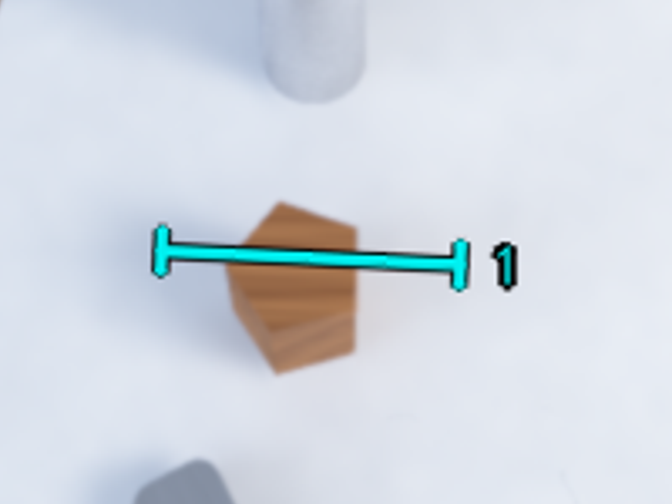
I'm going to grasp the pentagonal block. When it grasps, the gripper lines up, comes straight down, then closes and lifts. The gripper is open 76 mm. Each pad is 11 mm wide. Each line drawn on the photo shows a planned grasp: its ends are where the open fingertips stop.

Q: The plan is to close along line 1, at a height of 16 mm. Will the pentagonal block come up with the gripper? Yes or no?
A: Yes
